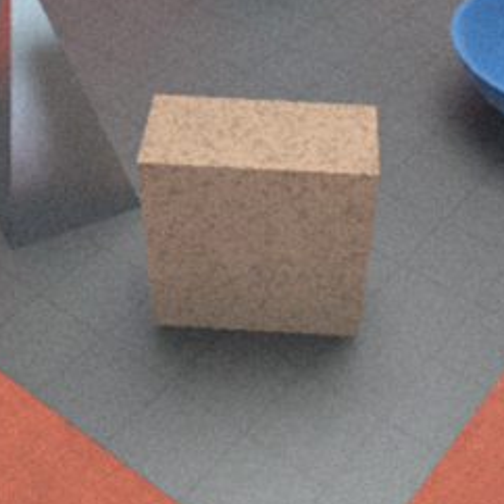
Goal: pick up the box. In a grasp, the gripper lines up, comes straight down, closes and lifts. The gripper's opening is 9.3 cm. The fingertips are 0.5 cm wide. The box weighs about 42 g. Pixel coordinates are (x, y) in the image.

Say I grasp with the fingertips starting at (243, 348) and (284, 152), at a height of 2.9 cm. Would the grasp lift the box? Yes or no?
Yes
